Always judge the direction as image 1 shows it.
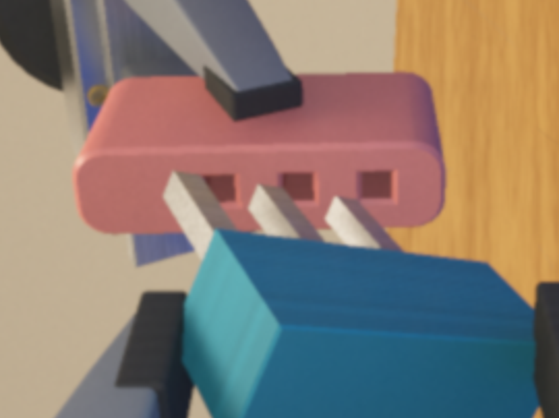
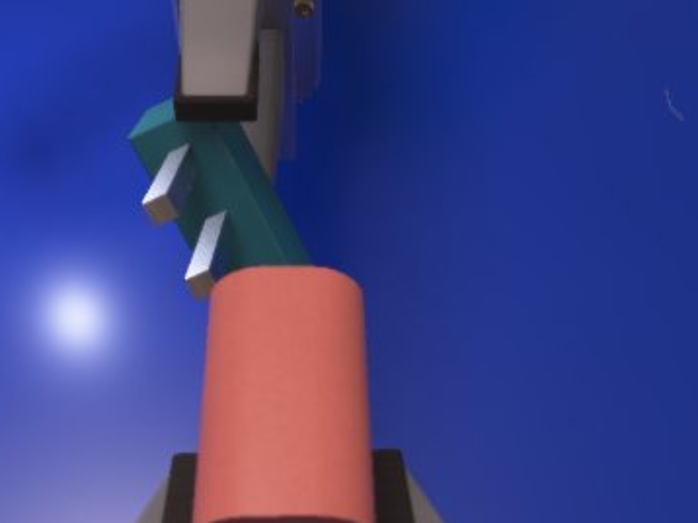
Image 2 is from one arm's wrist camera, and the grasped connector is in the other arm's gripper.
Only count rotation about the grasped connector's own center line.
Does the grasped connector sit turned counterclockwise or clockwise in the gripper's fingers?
Clockwise

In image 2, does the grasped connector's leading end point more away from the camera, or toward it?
Toward
